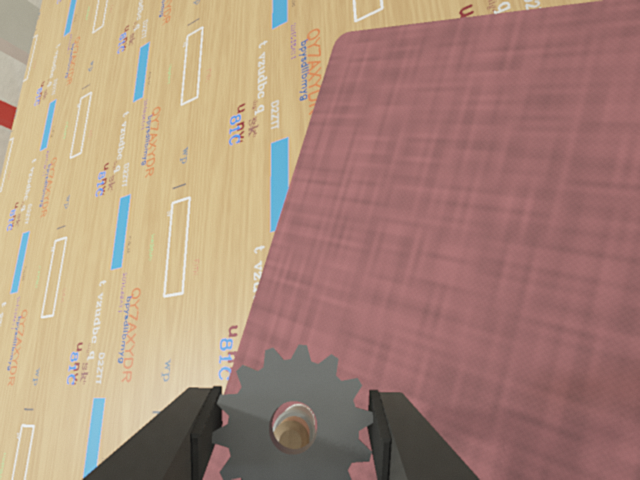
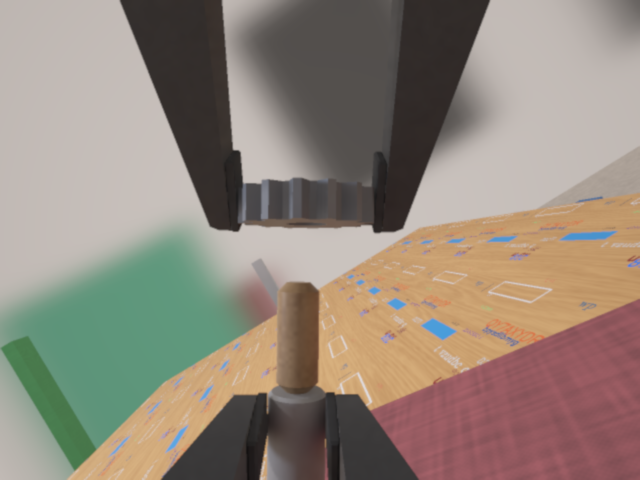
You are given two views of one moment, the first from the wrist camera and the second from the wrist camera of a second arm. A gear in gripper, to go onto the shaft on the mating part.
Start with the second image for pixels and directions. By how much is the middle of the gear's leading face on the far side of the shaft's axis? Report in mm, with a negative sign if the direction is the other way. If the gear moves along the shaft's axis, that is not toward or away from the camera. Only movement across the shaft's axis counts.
4
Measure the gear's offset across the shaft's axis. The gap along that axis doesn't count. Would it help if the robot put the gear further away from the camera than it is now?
No
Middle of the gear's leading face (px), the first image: (294, 424)
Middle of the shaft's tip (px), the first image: (290, 441)
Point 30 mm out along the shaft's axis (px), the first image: (280, 465)
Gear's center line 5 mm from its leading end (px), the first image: (293, 426)
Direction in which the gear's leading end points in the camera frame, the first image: [-0.01, 0.34, 0.94]
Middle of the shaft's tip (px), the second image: (298, 282)
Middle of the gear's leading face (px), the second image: (306, 224)
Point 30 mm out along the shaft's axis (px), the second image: (300, 129)
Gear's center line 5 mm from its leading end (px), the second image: (306, 199)
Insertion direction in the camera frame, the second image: [-0.01, 1.00, -0.05]
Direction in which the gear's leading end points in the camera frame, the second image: [-0.01, 1.00, -0.04]
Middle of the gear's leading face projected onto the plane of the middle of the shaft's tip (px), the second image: (305, 281)
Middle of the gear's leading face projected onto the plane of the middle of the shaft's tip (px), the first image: (296, 420)
